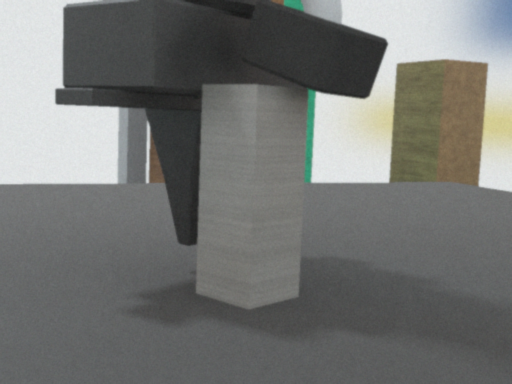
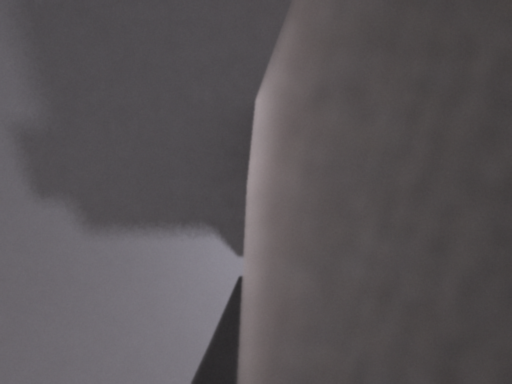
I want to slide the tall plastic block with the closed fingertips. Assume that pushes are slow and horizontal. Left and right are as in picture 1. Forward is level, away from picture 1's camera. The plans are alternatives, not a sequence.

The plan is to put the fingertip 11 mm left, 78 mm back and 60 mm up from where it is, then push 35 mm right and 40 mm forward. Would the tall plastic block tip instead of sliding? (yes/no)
yes

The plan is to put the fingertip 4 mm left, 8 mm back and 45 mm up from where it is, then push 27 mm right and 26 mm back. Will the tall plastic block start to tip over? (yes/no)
yes
